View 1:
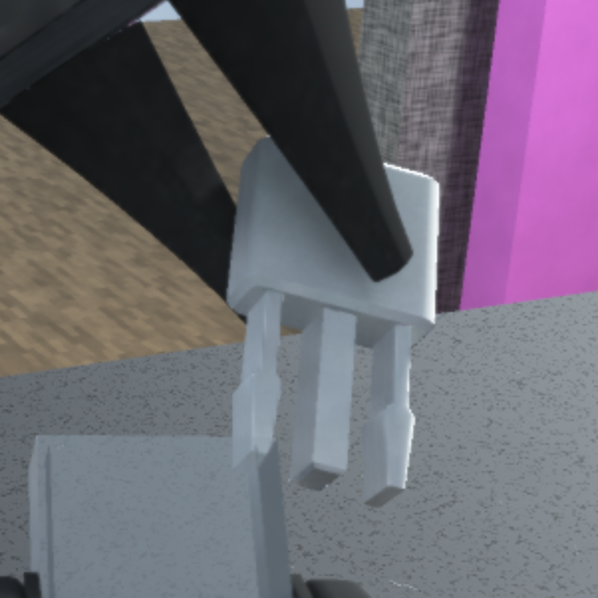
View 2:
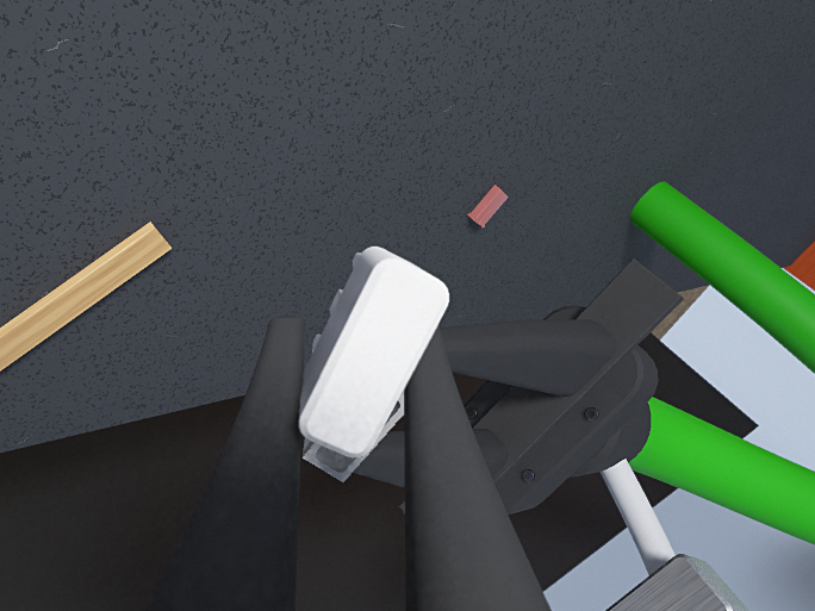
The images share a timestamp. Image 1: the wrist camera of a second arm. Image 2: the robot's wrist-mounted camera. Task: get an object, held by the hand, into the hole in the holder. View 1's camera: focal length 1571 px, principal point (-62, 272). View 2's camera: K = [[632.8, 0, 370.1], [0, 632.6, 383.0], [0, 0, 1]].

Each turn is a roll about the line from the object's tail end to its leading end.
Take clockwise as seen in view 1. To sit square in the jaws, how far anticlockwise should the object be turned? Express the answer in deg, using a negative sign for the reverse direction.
-26

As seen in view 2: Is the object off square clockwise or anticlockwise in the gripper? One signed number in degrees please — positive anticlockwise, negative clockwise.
-26
